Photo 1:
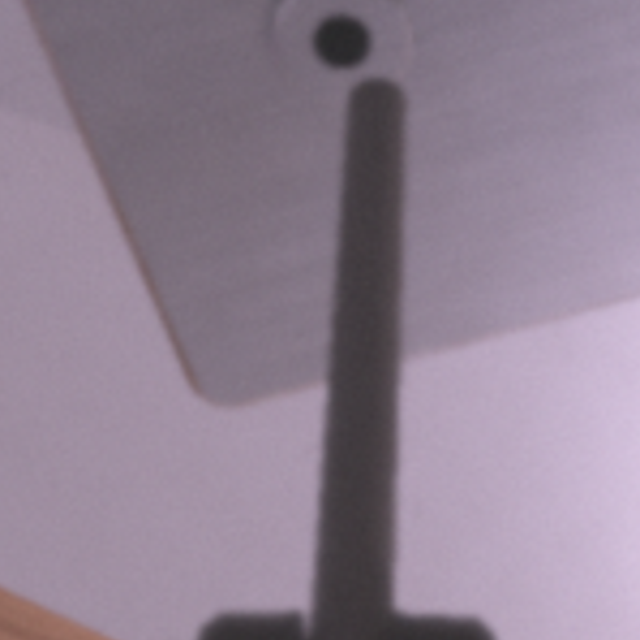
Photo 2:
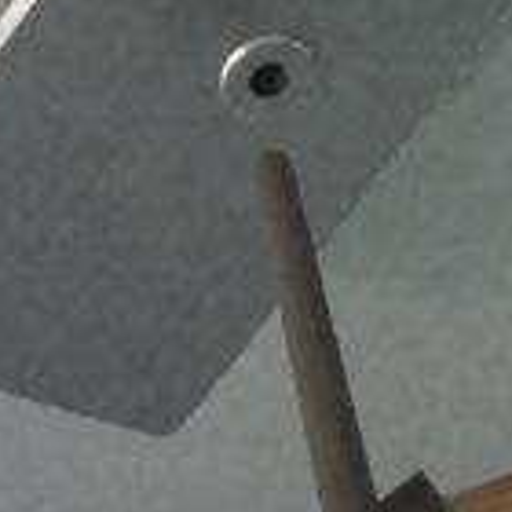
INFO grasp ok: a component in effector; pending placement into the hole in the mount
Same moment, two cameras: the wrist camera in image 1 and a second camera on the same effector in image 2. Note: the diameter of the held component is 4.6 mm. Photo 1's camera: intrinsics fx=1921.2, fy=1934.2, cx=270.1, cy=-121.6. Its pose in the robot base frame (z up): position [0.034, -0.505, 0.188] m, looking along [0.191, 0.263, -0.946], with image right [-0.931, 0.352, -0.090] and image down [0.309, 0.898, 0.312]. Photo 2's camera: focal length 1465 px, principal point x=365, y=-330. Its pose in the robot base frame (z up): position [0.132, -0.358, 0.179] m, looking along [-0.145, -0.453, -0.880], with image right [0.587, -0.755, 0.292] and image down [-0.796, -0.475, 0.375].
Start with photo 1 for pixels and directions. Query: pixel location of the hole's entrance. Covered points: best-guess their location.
x=342, y=42
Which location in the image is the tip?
x=377, y=98
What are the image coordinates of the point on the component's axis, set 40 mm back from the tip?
x=358, y=495
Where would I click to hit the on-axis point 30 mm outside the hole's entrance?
x=317, y=219
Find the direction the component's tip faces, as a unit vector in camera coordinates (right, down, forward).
[0.08, -0.47, 0.88]
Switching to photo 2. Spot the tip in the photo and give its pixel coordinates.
x=271, y=165
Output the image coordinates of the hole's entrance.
x=269, y=80
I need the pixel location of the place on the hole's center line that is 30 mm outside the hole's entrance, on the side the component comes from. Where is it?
x=340, y=269
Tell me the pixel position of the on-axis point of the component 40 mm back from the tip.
x=334, y=439
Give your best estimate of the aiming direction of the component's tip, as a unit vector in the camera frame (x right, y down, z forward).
[-0.19, -0.26, 0.95]
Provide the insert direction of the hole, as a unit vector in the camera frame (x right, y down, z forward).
[-0.29, -0.38, 0.88]
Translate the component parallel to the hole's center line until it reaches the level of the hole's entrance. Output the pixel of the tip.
x=247, y=99
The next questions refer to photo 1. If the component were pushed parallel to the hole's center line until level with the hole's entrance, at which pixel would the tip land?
x=382, y=38
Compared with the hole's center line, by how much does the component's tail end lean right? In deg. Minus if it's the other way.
2
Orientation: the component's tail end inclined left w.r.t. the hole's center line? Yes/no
no
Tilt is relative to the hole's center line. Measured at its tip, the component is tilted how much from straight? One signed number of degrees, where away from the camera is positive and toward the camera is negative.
-10°
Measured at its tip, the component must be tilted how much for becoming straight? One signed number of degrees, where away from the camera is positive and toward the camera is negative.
+10°
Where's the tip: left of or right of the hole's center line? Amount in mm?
right, 3.3 mm
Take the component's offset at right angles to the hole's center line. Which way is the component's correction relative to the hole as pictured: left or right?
Left
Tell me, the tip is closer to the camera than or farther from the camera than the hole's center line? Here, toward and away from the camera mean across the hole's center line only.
closer
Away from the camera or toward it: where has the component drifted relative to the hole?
Toward it
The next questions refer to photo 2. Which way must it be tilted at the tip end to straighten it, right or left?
left
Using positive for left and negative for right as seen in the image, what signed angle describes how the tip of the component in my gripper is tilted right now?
-4°
